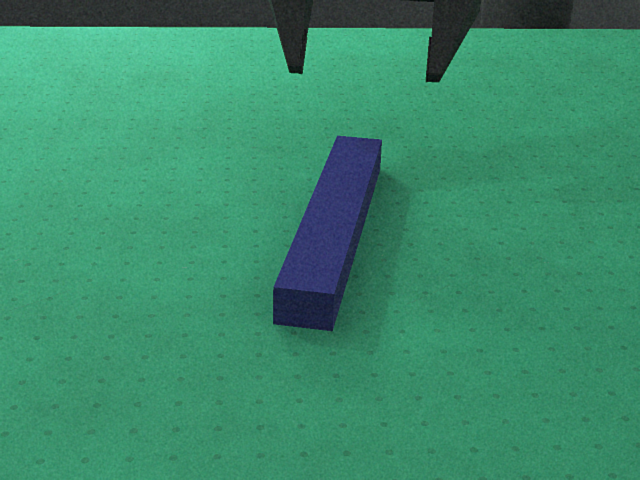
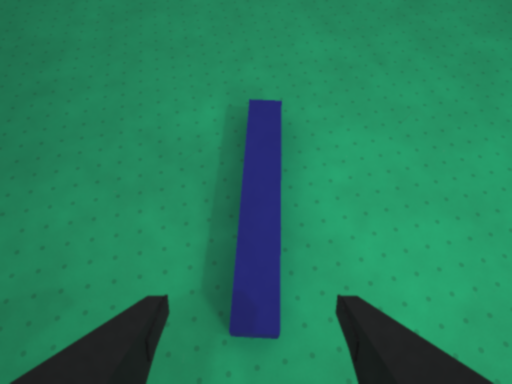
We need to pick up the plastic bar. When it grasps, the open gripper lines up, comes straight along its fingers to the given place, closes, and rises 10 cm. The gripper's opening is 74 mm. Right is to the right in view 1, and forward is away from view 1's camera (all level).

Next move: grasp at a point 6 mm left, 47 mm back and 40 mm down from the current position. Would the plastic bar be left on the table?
Yes
